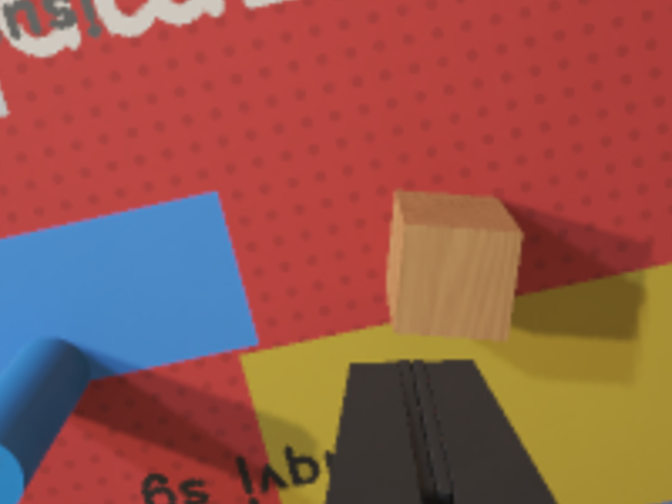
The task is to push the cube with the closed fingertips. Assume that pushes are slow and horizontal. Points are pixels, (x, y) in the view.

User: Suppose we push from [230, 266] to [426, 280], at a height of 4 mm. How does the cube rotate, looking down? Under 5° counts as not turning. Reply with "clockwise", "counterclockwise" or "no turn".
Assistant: counterclockwise
